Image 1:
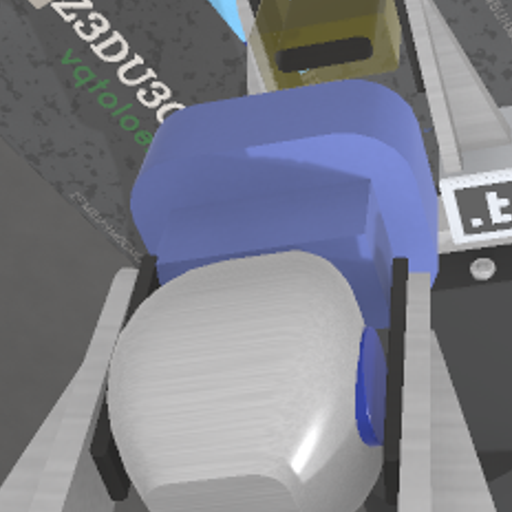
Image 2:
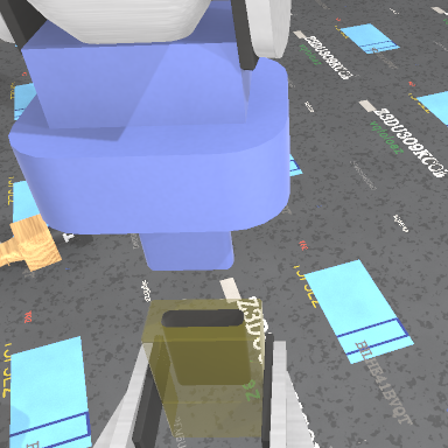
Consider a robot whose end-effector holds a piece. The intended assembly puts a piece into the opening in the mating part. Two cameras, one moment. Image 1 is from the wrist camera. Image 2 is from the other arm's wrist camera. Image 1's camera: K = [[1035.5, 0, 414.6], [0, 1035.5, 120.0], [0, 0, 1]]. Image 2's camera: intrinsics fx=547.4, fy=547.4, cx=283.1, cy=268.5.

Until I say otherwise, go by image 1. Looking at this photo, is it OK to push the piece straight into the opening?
Yes. It's lined up and straight, so guide it straight in.
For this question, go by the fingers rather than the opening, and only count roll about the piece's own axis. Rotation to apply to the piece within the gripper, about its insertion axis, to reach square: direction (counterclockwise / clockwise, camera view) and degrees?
clockwise, 12°
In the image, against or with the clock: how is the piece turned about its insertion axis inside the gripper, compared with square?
against the clock
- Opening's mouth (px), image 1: x=323, y=54
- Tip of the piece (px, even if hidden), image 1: x=313, y=103
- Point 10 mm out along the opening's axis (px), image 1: x=317, y=86
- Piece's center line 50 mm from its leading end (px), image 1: x=266, y=339
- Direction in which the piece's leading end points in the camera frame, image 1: [0.03, -0.56, 0.83]
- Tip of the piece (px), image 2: x=191, y=263
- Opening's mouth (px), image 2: x=202, y=318
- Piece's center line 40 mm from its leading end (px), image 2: x=146, y=45
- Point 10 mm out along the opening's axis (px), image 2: x=195, y=283
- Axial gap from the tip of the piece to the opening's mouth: 15.0 mm
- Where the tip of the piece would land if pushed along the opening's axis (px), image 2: x=202, y=318
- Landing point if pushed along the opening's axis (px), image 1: x=323, y=55
